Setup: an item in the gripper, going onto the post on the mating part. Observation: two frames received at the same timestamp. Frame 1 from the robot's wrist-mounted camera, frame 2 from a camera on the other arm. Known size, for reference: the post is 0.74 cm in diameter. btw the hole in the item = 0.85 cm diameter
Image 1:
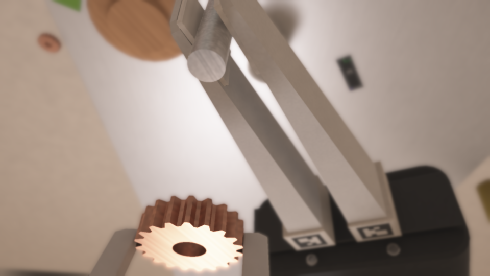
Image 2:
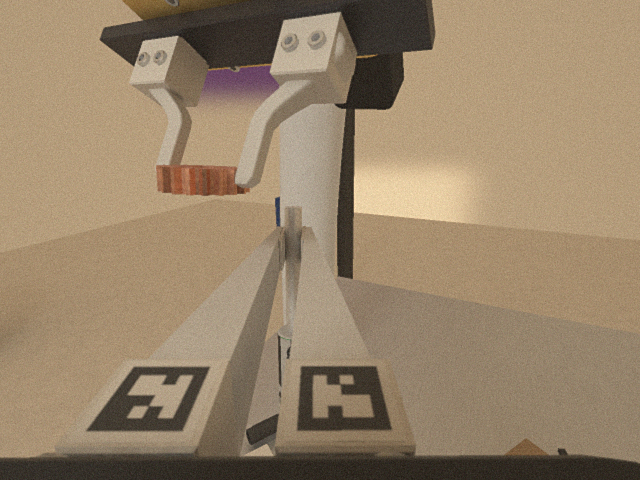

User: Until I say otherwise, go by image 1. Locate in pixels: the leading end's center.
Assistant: (193,223)

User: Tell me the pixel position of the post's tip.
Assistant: (206,66)

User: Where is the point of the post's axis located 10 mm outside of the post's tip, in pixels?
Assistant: (196,100)

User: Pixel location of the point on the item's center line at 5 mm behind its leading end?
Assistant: (190,241)

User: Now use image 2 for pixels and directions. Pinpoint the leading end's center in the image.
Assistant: (205,190)

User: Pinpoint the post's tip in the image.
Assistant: (293,206)

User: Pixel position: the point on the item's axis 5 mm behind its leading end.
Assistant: (205,174)

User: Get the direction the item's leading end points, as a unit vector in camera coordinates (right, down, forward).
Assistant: [-0.05, 0.97, 0.24]

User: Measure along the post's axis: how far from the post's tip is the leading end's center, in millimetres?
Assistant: 9 mm

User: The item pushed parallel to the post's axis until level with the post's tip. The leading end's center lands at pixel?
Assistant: (207,219)

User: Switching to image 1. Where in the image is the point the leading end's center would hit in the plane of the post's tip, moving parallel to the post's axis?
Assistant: (199,195)

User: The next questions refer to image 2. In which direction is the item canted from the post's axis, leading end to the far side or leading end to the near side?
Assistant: far side

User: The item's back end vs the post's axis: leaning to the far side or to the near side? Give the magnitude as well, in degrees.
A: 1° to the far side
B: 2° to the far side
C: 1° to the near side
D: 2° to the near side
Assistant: D

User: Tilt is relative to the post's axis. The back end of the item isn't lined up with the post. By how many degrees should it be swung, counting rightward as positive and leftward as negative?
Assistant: -2°

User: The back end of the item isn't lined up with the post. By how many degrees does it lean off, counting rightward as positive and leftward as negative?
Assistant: +2°

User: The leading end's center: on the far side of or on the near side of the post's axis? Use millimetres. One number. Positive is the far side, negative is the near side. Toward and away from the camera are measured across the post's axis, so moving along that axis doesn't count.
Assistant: -31

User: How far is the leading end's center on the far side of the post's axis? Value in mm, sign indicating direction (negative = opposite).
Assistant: -31

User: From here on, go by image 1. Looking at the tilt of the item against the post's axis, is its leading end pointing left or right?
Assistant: left

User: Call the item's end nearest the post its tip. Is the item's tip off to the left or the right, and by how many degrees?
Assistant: The left, 3°
